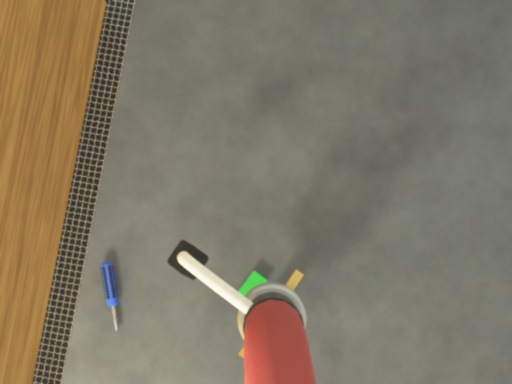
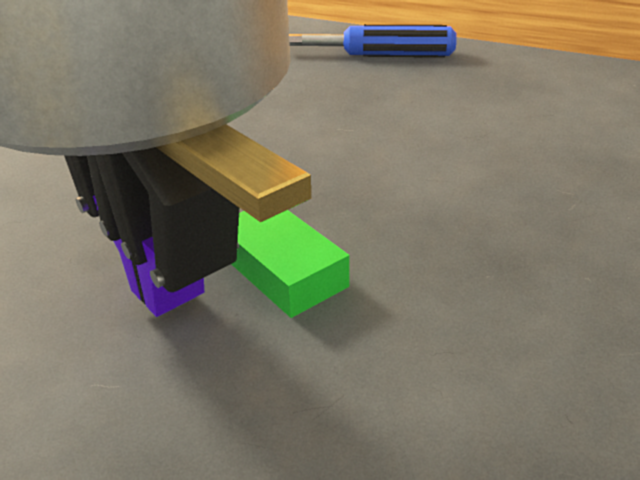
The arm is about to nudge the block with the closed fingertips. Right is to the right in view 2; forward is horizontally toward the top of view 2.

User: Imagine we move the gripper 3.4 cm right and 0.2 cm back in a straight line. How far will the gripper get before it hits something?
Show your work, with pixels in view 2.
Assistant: Path of the gripper's tip: [167, 291] to [285, 293]
Height above the table: 0.6 cm to 0.6 cm
After 2.1 cm, a finger hits the block at [285, 281].
Answer: About 2.1 cm
